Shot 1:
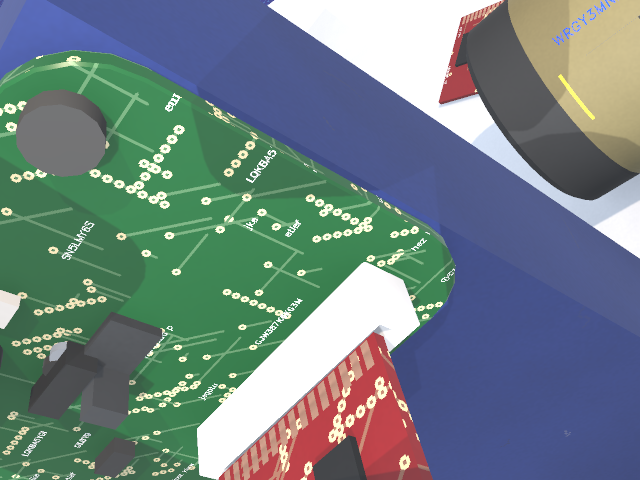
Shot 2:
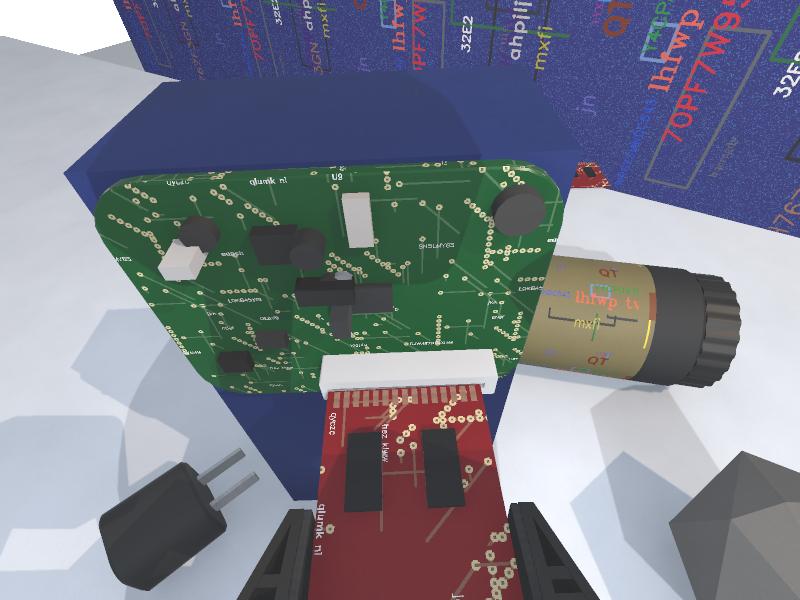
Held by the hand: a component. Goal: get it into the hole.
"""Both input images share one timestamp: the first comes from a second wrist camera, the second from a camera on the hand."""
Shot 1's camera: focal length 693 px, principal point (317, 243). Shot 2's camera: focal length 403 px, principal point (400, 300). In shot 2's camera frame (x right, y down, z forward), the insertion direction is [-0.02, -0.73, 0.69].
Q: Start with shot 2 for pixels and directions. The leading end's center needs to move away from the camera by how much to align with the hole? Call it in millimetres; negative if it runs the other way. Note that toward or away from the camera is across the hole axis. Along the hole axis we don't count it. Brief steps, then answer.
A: Shot 2: leading end at (404, 389), hole at (408, 388)
Shot 1: leading end at (294, 410), hole at (301, 404)
Let g be the gap along the axis, d the offset away from shot 2's camera, and s the offset to the right in shot 2
s ≈ -0.9 mm
In shot 2 it looks 0.1 mm out along the axis: 0.86 g + 0.52 d = 0.1
In shot 1 it looks -1.0 mm across the axis (right is positive): 0.71 d + 0.7 s = -1.0
Solving: g = 0.4 mm, d = -0.5 mm
=> 0.5
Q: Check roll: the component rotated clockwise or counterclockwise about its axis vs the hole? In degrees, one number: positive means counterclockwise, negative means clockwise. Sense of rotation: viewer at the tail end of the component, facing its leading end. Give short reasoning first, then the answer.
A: Across its leading end, its midline runs from (328, 393) to (479, 385)
Matched to the hole, that would run from (328, 393) to (479, 385)
So it's rolled about 0°
=> 0
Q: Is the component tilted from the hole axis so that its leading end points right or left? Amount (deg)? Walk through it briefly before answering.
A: Leading end at (404, 389)
30 mm back along its center line: (412, 554)
If it were straight, that would be at (409, 554)
The difference has a component of 3.3 px right
At about 6.28 px/mm, that's 3.3 / 6.28 = 0.5 mm
Its tail end leans asin(0.5 / 30) = 1° that way, so its leading end points left
=> Left, 1 degree
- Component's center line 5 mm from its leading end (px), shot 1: (301, 445)
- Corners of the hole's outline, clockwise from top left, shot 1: (223, 469), (380, 324), (392, 329), (235, 472)
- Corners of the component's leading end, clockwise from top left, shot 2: (328, 391), (480, 383), (479, 387), (329, 395)
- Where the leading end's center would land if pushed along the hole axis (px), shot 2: (404, 387)
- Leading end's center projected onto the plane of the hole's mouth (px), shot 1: (294, 408)
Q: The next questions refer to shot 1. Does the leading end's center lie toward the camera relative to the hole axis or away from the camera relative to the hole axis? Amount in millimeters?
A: Away, 0.4 mm
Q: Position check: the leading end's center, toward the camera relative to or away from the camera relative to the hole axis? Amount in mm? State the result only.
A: Away, 0.4 mm
